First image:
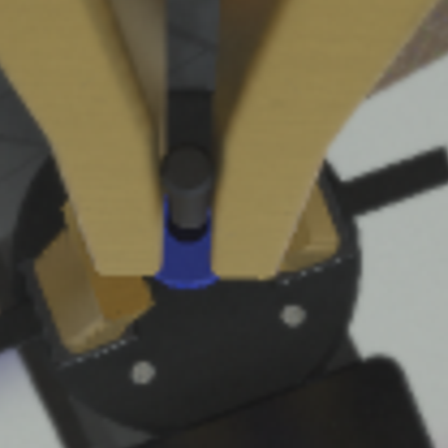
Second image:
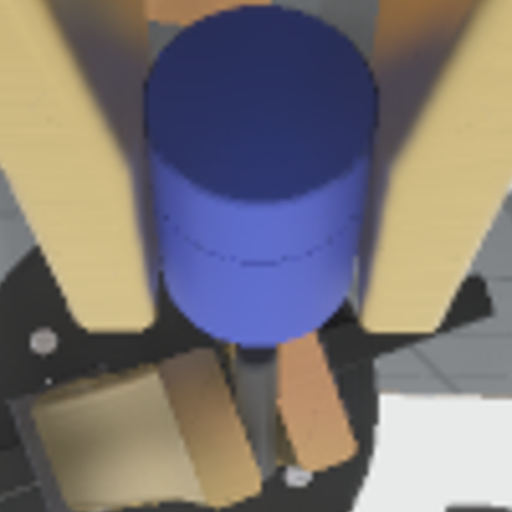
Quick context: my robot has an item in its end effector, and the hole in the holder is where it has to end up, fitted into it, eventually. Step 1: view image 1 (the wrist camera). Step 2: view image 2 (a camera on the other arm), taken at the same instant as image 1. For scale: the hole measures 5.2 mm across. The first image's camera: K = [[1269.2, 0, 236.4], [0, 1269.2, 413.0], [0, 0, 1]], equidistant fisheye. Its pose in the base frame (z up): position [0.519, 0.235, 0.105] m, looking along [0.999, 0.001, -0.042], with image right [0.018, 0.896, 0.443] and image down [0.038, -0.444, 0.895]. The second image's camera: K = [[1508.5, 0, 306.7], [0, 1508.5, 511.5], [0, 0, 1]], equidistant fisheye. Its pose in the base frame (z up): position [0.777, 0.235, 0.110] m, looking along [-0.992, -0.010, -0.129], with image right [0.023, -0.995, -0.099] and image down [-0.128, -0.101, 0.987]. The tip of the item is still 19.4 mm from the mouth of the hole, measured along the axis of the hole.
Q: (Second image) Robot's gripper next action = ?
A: It's lined up and straight, so guide it straight in.
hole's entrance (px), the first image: [187, 221]
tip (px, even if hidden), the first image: [189, 209]
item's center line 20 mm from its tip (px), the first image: [188, 190]
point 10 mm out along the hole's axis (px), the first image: [187, 214]
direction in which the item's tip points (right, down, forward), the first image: [-0.03, -0.08, 1.00]
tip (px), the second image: [256, 349]
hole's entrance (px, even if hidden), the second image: [258, 257]
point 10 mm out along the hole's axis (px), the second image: [257, 307]
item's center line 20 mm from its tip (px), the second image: [256, 419]
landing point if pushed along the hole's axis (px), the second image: [257, 260]
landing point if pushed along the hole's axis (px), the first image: [188, 222]
